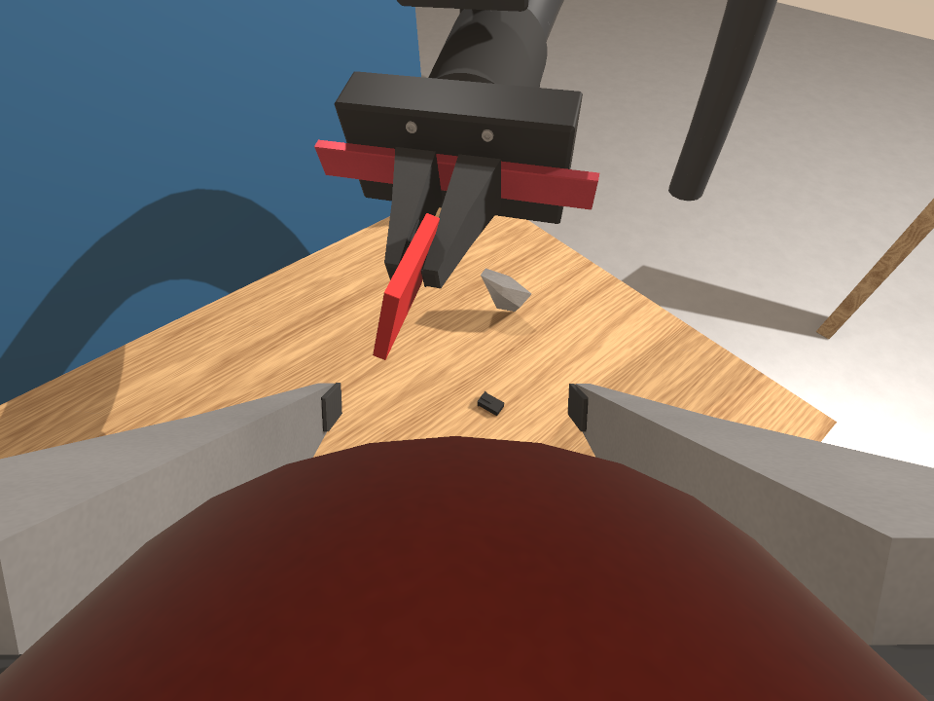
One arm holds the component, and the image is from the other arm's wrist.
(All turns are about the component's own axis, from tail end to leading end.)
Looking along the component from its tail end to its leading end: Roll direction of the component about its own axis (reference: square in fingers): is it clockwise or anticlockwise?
anticlockwise

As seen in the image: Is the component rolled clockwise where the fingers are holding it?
yes

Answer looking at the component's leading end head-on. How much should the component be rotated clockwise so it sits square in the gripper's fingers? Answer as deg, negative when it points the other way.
-17
